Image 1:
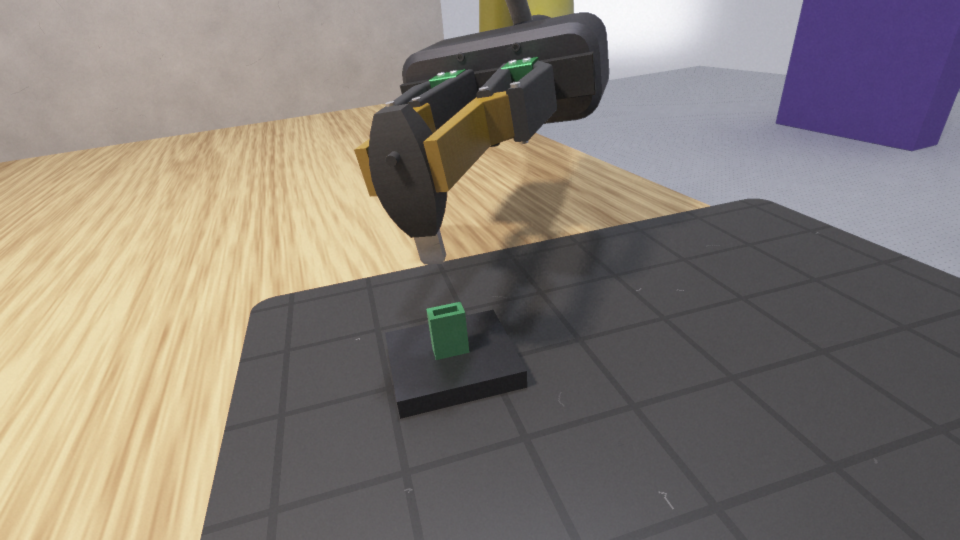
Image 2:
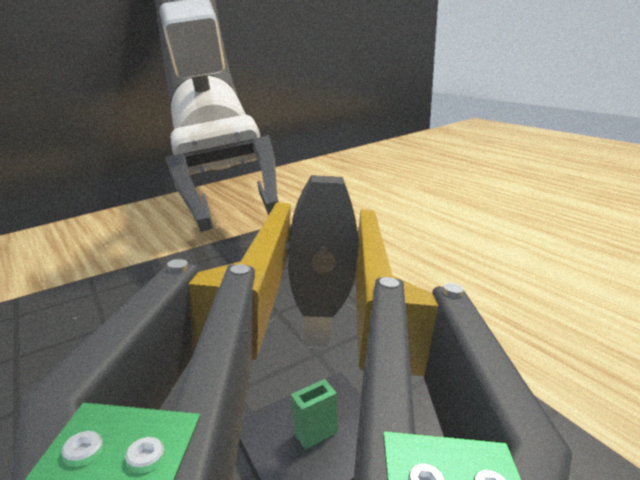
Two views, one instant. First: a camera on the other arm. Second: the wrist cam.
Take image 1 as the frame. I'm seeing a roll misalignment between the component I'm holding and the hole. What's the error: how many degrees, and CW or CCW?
28° CW

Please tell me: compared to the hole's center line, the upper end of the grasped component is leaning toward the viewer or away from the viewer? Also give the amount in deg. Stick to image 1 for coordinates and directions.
1° toward

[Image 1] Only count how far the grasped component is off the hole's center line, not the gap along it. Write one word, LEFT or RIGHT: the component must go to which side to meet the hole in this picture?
RIGHT

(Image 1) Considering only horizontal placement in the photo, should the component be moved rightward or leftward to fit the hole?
It should be moved rightward.
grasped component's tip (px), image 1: [434, 262]
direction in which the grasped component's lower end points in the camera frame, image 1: [0.21, 0.84, 0.50]
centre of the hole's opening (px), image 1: [445, 310]
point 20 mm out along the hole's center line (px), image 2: [311, 357]
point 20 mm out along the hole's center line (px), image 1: [440, 274]
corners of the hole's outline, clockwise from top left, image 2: [298, 395], [322, 384], [328, 391], [304, 403]

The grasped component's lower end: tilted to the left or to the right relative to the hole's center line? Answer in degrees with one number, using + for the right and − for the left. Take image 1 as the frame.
7
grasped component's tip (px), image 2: [315, 343]
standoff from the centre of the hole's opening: 26 mm
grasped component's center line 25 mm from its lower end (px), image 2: [319, 289]
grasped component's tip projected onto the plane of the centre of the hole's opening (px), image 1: [441, 311]
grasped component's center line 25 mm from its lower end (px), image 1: [420, 212]
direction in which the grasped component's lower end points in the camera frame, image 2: [-0.07, 0.92, 0.39]
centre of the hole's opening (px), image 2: [313, 393]
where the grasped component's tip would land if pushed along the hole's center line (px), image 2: [318, 392]

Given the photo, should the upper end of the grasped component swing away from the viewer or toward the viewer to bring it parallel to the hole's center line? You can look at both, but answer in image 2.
toward

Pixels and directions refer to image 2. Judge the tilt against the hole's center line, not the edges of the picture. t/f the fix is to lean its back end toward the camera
true

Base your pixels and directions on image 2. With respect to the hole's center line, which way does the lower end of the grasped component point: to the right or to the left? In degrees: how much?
6° left
